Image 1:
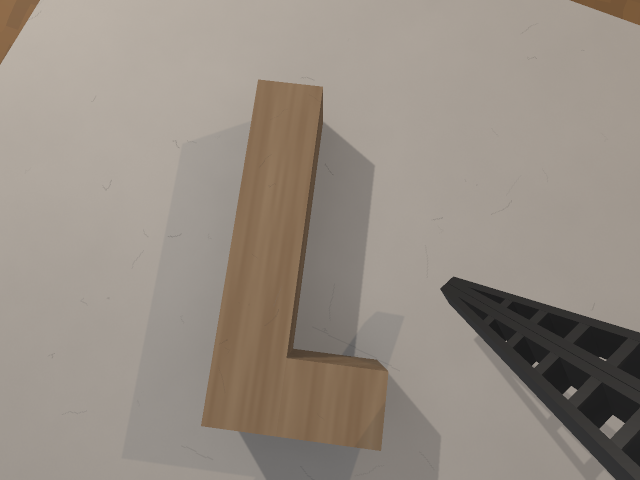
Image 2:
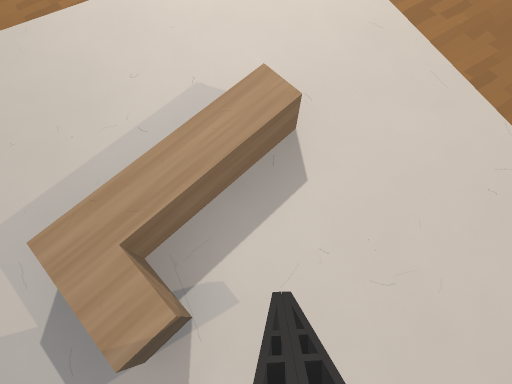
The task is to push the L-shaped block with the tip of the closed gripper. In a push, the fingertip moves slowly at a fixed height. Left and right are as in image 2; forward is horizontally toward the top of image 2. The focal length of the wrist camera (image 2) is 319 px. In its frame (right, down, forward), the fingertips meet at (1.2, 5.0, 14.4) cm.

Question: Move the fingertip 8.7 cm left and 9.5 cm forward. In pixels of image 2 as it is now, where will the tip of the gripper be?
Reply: (123, 124)

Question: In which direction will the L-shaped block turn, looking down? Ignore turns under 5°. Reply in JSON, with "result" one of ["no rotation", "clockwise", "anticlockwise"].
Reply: {"result": "anticlockwise"}
